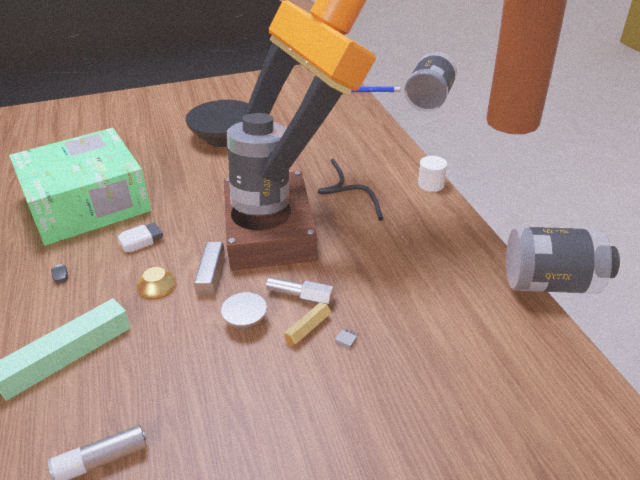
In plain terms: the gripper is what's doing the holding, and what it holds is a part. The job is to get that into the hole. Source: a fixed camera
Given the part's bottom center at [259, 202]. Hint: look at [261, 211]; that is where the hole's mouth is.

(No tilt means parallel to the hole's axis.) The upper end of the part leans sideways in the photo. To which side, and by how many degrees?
Right, 4°
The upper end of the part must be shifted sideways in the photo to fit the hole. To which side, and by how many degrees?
Left, 4°
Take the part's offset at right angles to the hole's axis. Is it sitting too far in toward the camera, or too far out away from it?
Too far out away from it
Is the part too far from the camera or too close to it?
Too far from the camera, by 6 mm.
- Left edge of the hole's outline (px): [230, 214]
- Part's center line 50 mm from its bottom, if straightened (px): [255, 160]
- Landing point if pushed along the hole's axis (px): [260, 208]
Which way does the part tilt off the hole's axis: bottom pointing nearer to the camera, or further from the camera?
Nearer
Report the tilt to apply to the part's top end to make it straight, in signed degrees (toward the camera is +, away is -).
+8°
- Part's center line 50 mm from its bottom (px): [258, 157]
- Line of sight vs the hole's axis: 54°
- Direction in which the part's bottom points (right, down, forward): [-0.03, 0.86, 0.51]
